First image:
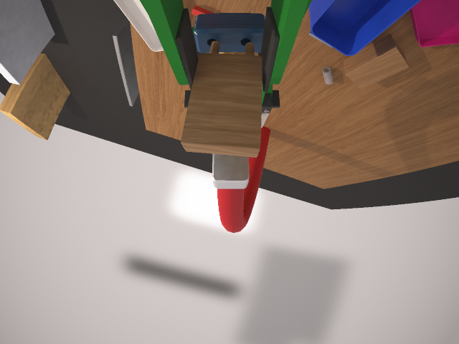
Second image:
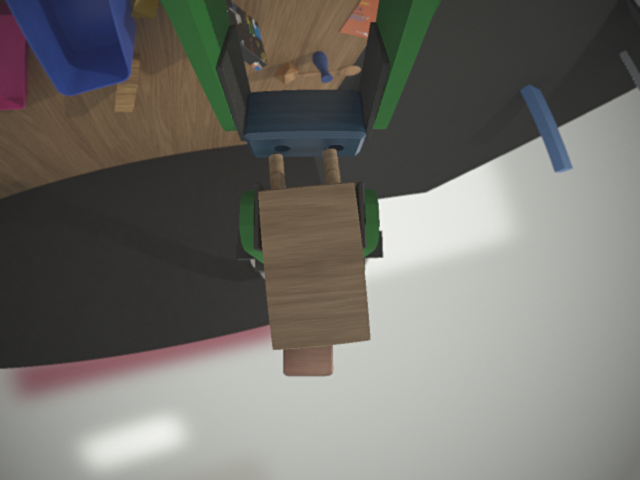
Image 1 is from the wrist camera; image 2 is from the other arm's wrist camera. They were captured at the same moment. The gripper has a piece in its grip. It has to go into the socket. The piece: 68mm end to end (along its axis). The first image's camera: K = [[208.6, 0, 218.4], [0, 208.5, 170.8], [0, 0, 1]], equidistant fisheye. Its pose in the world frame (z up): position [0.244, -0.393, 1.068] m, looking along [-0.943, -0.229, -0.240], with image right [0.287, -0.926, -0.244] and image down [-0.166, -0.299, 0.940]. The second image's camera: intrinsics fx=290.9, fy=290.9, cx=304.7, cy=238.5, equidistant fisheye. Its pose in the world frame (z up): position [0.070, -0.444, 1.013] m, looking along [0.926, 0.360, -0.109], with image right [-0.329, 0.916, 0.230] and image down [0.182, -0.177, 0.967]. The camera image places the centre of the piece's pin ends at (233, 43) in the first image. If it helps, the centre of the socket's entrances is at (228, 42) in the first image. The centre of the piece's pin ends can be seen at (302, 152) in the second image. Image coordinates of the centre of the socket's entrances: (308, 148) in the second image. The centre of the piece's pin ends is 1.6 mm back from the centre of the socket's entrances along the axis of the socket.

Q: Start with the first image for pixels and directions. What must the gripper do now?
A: Tilt the piece's rear end 5° right, pivoting on its leading end. Shift the piece 2.4 mm left. Then guide it straight in.
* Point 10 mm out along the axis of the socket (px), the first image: (228, 53)
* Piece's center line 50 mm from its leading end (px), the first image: (224, 114)
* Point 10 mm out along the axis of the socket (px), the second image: (309, 173)
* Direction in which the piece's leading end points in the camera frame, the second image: [-0.10, -0.99, 0.10]
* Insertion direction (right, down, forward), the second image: [-0.01, -0.99, 0.11]
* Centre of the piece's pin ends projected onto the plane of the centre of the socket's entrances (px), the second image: (302, 148)
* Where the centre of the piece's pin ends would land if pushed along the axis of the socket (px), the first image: (232, 42)
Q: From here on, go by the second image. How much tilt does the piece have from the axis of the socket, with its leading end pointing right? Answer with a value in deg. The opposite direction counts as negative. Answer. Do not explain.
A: -5
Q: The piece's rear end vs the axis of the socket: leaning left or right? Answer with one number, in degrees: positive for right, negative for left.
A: 5
